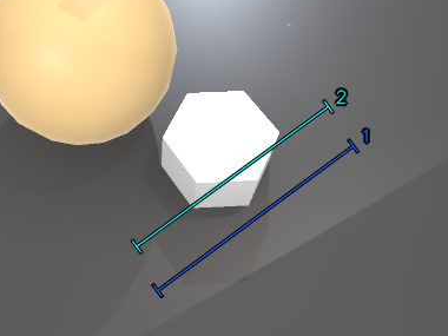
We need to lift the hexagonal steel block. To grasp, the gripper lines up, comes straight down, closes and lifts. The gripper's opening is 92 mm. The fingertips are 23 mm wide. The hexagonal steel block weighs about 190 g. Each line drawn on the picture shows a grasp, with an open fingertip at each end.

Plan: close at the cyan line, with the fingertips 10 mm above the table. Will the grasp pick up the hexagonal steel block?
Yes
